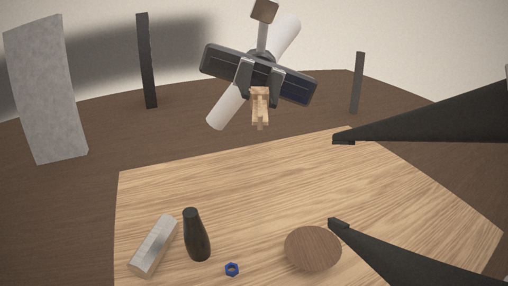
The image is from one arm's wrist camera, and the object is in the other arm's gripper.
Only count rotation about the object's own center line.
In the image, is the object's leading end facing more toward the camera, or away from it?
Toward

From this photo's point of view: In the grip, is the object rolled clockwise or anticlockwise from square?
Anticlockwise

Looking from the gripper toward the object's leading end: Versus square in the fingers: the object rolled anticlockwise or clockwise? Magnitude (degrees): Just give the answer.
19° clockwise

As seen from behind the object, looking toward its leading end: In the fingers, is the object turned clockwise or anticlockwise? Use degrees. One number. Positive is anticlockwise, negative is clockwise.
-19
